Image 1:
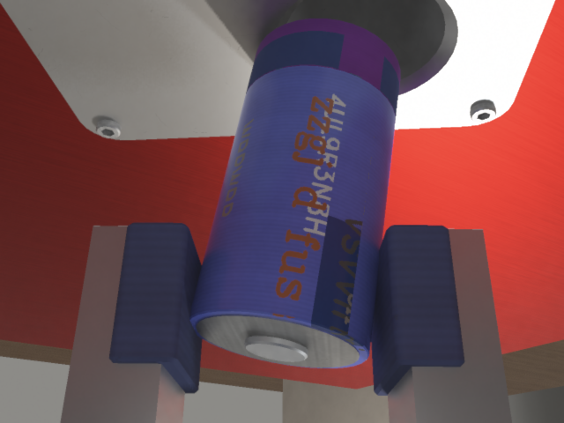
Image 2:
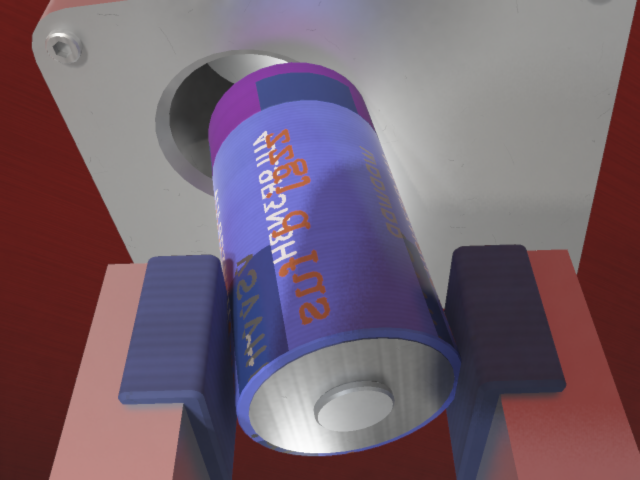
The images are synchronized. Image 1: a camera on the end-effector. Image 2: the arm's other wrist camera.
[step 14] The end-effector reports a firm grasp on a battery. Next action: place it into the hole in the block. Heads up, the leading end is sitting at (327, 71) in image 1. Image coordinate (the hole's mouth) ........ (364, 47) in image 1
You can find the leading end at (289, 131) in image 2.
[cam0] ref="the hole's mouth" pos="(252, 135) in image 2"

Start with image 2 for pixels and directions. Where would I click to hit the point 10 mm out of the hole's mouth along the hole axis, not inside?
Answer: (249, 174)

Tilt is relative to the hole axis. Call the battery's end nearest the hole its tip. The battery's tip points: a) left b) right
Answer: a

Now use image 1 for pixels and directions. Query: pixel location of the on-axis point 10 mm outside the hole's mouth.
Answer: (366, 93)

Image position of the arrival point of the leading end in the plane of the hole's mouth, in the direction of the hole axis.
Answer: (326, 57)

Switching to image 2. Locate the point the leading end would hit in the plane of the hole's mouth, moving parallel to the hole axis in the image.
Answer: (289, 120)

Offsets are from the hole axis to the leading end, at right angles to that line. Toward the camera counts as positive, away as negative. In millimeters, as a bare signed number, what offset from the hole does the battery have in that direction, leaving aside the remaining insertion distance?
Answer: 4

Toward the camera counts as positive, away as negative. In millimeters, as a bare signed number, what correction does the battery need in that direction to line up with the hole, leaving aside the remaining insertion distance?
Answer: -4

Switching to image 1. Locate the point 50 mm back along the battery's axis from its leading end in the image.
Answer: (276, 344)

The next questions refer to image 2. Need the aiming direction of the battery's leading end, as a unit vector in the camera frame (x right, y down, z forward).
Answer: [-0.17, -0.71, 0.68]

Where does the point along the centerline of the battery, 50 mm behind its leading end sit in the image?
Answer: (353, 401)
